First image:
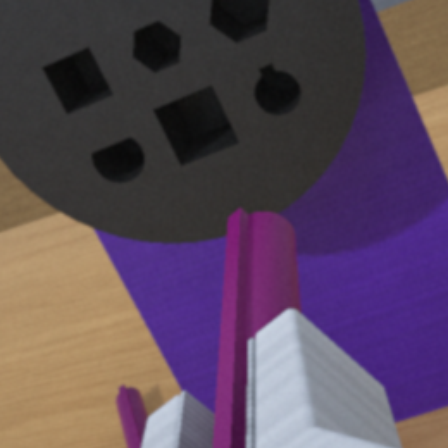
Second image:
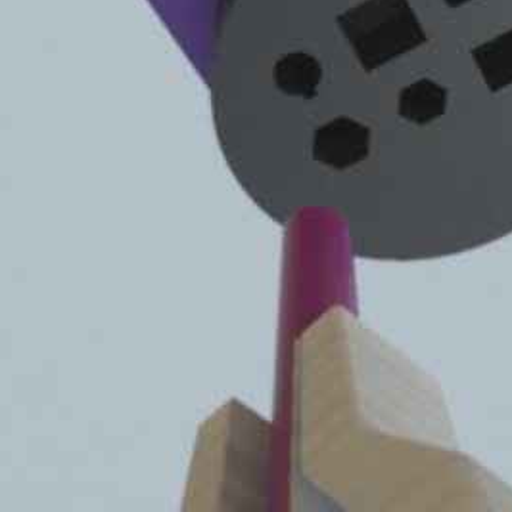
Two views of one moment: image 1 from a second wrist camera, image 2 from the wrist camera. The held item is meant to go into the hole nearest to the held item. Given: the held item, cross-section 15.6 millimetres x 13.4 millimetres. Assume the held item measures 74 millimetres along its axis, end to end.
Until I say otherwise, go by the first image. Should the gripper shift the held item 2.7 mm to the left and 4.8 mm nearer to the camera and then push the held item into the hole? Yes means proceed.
No. Swing the held item's back end 5° to the left and 4° nearer to the camera, pivoting on its tip. Turn it 19° clockwise, as seen from its back end. Then make that move, and guide it straight in.
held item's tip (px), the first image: (263, 239)
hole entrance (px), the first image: (277, 93)
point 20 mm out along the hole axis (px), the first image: (273, 115)
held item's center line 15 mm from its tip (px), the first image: (264, 284)
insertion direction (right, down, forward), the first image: [0.08, -0.26, 0.96]
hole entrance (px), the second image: (297, 73)
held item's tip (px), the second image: (315, 234)
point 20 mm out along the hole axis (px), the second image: (302, 106)
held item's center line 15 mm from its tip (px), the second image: (316, 280)
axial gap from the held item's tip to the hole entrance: 82.0 mm
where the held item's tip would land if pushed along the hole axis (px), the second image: (289, 58)
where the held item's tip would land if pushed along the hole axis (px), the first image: (283, 109)
